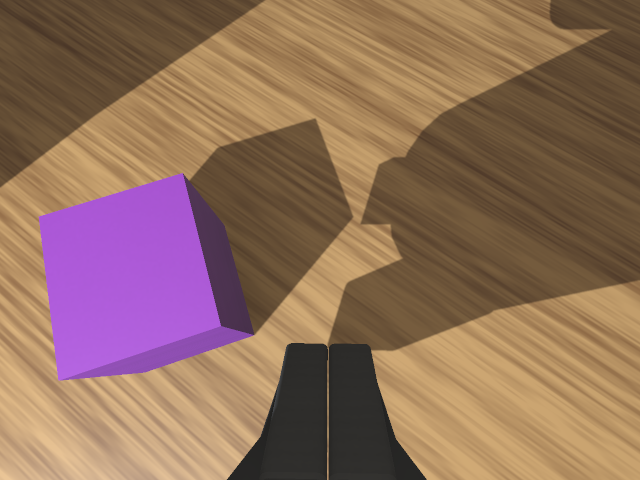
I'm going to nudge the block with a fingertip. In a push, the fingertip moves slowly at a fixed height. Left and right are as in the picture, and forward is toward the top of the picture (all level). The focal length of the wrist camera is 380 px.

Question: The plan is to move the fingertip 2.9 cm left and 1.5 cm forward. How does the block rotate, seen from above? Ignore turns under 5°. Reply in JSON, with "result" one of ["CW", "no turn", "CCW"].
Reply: {"result": "no turn"}
